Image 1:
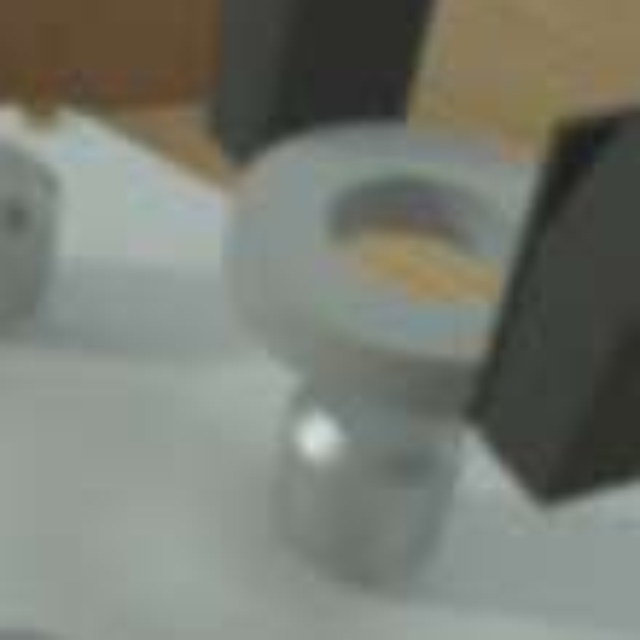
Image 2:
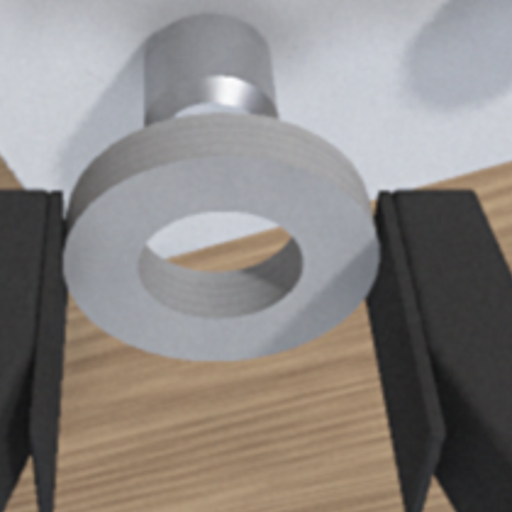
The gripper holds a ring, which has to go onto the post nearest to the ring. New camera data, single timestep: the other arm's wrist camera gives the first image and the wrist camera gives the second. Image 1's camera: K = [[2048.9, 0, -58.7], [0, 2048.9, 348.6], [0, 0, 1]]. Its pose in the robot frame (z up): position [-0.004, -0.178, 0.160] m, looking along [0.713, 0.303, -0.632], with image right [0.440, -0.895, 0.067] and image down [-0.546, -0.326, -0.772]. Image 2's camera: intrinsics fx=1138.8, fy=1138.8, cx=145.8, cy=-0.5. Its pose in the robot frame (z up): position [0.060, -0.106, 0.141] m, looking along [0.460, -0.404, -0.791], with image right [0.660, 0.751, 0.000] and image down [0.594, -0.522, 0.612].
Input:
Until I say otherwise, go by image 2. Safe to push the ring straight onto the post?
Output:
Yes. It's lined up and straight, so slide it straight on.
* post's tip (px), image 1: (383, 405)
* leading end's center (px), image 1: (412, 295)
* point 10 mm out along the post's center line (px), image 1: (408, 313)
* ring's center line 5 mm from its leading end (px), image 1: (425, 246)
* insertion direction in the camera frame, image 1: [-0.07, 0.77, 0.63]
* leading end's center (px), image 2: (217, 220)
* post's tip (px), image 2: (212, 140)
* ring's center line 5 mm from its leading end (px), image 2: (220, 258)
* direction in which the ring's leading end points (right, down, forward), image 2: [0.00, -0.61, 0.79]
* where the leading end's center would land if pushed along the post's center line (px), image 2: (212, 140)
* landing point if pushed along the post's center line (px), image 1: (382, 405)
